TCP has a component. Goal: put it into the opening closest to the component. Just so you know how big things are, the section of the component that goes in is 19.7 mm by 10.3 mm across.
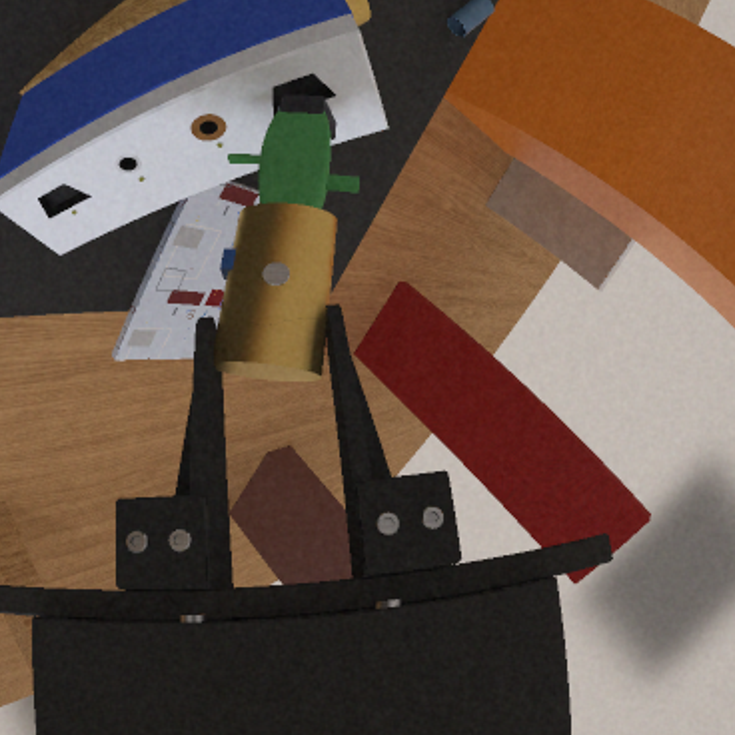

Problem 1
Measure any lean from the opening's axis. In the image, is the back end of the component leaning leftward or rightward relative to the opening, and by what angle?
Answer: Leftward, 15°

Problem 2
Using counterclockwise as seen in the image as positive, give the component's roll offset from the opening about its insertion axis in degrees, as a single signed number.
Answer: -17

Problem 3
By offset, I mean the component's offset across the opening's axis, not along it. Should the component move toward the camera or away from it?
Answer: toward

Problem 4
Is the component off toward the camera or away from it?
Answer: away

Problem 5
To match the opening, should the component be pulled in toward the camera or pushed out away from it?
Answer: Pulled in
